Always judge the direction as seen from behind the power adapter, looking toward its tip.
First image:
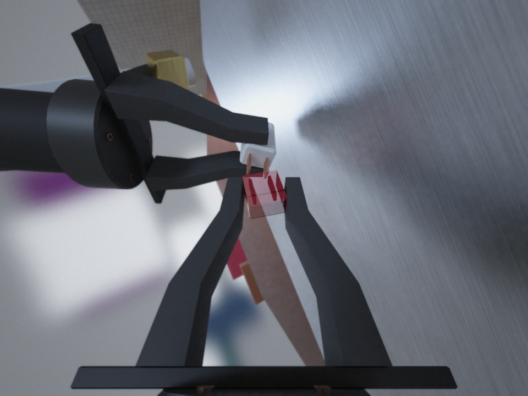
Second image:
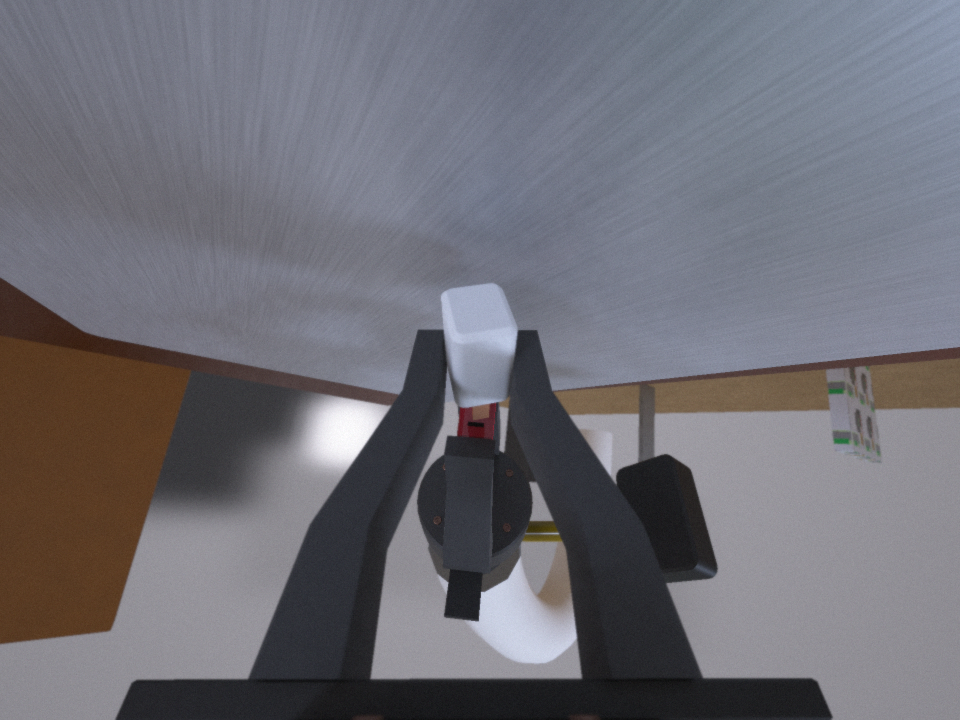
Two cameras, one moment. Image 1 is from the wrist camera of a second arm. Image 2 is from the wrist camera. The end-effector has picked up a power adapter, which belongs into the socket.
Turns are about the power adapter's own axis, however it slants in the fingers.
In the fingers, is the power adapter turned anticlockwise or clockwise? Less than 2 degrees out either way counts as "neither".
anticlockwise
